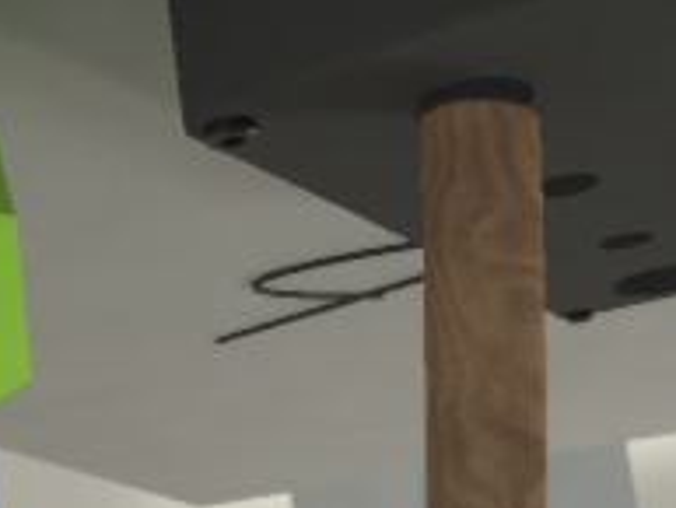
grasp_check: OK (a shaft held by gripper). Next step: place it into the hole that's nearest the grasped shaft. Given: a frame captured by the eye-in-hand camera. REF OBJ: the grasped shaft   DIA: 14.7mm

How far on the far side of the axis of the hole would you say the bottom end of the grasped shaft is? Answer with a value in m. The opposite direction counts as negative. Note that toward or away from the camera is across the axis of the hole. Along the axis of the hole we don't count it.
-0.003
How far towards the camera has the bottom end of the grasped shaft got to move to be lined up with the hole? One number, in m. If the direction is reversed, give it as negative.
-0.003
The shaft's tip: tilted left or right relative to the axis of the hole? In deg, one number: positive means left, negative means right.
-9
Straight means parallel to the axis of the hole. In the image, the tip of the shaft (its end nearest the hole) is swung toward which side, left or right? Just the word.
right
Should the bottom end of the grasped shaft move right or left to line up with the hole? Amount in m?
Left, 0.001 m
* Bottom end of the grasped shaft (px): (480, 116)
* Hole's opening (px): (472, 103)
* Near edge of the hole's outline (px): (467, 79)
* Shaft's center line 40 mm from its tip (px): (485, 433)
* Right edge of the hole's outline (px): (534, 92)
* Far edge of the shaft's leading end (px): (484, 132)
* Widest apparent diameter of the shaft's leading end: 106 px
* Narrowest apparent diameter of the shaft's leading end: 35 px
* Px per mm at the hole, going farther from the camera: 3.0
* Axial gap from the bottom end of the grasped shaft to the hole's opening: 0.003 m
